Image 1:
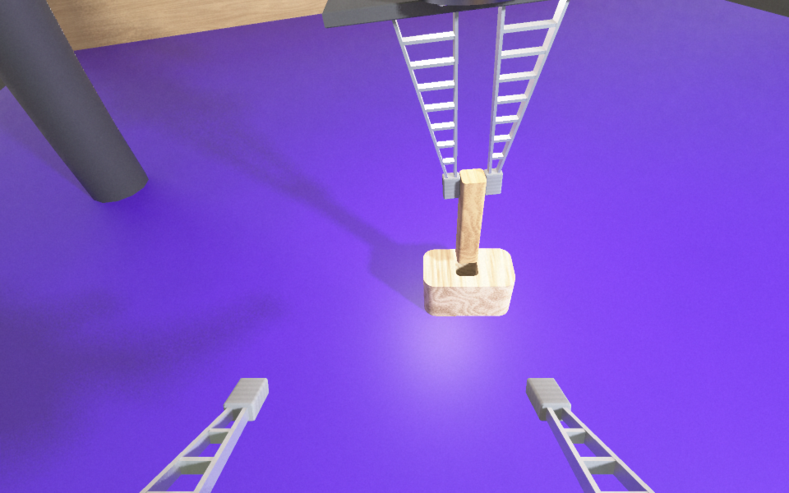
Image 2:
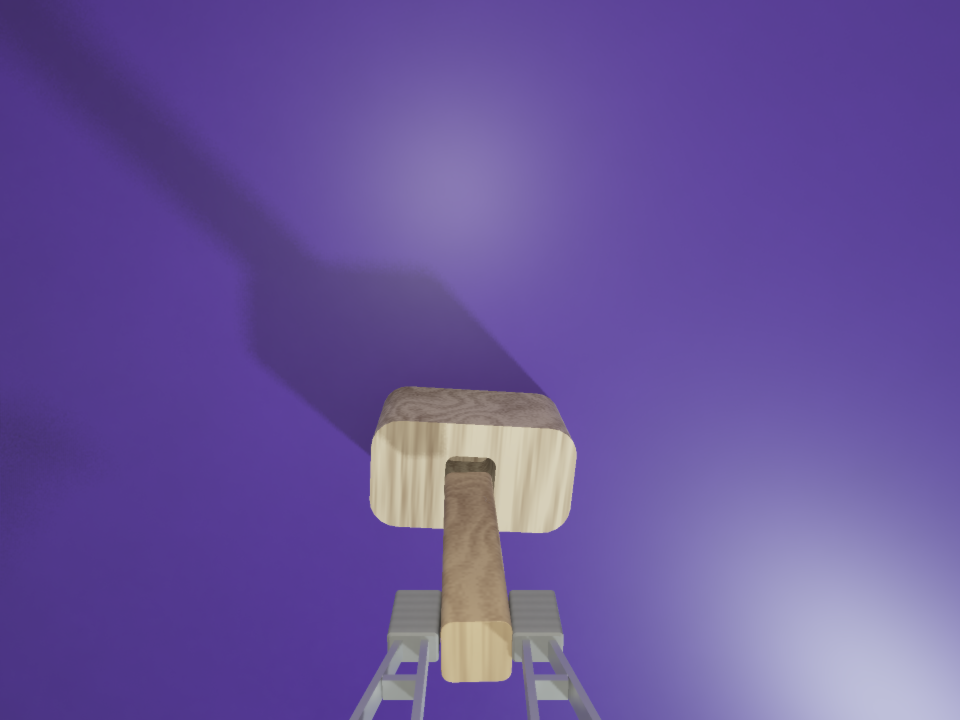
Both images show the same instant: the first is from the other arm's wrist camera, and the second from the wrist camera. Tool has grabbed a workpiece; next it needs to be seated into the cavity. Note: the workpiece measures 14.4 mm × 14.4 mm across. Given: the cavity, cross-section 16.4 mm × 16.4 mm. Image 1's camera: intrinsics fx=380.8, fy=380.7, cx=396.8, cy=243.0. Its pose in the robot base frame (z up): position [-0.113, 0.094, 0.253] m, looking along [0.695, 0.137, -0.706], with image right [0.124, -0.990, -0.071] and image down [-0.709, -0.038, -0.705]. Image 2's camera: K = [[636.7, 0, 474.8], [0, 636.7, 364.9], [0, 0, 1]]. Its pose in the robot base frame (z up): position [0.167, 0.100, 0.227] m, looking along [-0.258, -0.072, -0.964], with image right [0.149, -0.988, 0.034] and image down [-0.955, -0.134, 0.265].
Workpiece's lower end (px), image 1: (466, 255)
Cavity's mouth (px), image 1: (466, 267)
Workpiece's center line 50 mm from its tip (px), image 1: (470, 202)
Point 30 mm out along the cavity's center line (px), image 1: (469, 238)
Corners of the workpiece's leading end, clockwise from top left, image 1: (454, 249), (474, 248), (477, 262), (457, 263)
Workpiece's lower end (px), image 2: (468, 493)
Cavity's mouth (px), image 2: (469, 480)
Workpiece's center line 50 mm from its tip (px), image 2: (473, 592)
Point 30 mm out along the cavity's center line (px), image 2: (472, 527)
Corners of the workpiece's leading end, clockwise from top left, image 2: (444, 472), (491, 471), (491, 514), (445, 515)
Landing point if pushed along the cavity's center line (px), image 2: (467, 477)
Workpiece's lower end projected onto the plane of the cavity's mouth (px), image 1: (465, 266)
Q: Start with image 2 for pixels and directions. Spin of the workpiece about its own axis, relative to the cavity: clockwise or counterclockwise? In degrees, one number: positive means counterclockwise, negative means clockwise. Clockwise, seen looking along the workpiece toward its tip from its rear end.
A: 4
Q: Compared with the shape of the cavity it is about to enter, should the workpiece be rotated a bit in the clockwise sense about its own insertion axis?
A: Yes
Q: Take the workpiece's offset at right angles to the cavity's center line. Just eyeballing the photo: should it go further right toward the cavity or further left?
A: It should go further right.
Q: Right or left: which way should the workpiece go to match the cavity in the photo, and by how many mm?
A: Right, 1 mm
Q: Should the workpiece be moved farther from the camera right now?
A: Yes
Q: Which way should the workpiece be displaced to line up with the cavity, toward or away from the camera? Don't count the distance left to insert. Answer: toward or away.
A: away
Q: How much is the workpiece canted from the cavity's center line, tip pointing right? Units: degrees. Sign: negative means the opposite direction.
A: 0
